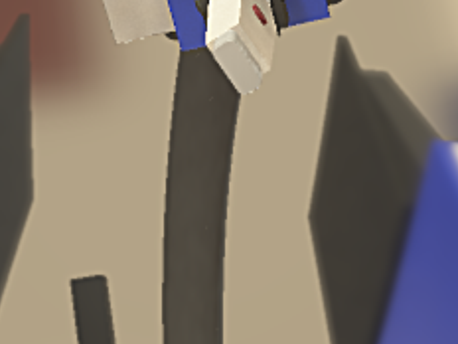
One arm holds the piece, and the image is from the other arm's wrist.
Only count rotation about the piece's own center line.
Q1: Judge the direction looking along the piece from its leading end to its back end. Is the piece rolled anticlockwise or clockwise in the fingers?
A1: anticlockwise
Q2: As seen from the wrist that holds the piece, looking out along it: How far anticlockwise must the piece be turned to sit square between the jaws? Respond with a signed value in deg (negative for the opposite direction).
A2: 19.9
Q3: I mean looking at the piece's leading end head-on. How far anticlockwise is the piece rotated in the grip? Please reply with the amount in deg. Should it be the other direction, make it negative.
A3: 19.9
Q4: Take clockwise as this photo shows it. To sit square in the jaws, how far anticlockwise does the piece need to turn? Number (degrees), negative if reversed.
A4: -19.9
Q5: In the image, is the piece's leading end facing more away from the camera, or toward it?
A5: toward
